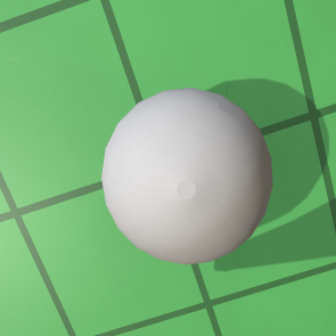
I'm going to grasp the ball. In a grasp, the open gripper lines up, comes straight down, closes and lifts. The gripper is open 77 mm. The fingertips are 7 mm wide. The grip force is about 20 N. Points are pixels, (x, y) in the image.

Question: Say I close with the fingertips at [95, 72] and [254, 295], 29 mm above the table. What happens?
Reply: It's held firmly, and lifts cleanly.
